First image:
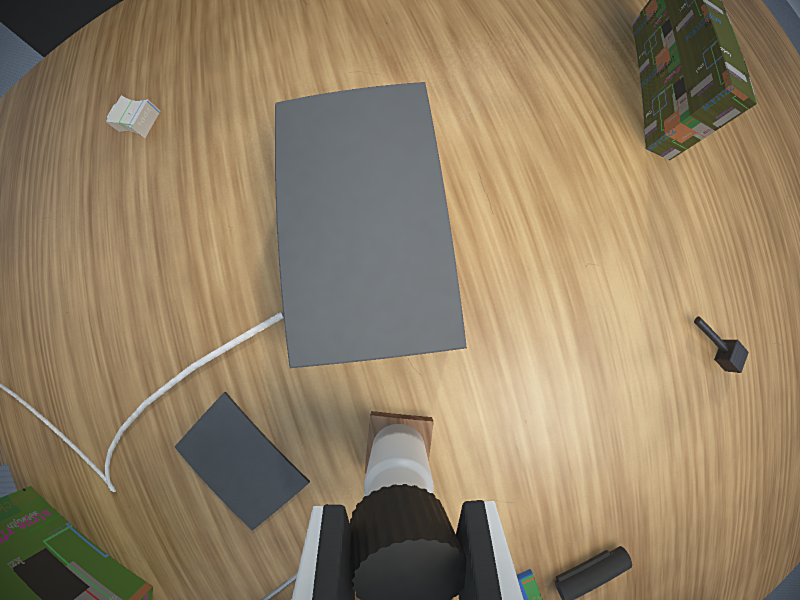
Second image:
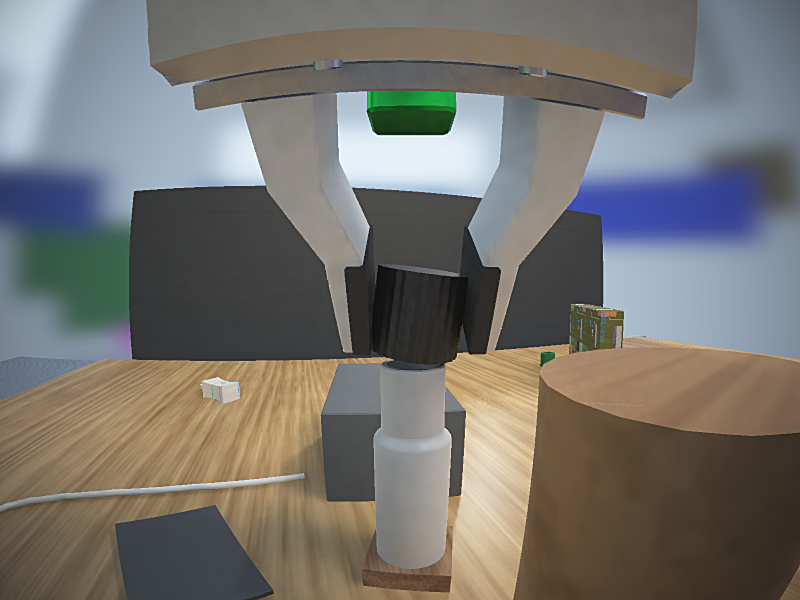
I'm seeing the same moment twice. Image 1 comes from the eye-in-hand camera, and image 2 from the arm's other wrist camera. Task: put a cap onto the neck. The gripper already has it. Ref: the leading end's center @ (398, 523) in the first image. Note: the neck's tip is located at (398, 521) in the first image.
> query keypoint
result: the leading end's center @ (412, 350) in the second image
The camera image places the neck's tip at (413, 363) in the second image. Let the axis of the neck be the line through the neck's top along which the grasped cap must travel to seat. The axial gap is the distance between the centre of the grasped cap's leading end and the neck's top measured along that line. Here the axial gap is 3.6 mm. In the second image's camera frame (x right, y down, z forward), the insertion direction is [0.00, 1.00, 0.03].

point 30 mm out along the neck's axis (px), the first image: (398, 590)
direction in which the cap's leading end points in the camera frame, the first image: [-0.13, -0.04, 0.99]
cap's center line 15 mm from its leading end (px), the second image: (420, 298)
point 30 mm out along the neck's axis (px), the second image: (413, 256)
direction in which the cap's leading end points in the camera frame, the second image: [-0.13, 0.98, 0.14]
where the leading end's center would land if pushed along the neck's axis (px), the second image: (412, 362)
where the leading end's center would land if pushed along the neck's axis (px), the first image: (398, 516)

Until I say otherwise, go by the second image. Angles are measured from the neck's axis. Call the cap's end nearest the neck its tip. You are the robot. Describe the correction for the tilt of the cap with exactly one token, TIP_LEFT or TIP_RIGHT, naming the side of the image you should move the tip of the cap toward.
TIP_RIGHT

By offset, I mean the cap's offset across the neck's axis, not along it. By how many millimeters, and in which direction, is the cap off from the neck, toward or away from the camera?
1.7 mm away from the camera

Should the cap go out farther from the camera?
No

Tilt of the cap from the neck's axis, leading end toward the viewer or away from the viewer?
away

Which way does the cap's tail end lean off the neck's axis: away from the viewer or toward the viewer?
toward
